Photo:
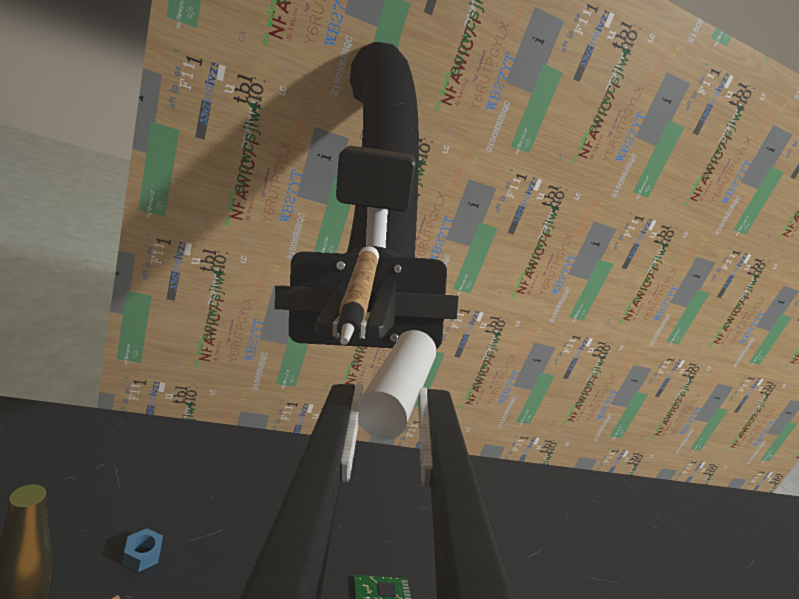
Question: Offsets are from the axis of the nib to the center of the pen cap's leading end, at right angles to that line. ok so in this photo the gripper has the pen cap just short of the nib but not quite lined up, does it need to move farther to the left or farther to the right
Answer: farther to the left
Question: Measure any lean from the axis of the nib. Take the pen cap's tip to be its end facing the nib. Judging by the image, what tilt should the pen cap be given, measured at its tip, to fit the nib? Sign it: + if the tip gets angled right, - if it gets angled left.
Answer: -14°
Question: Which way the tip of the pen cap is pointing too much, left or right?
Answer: It points too much to the right.
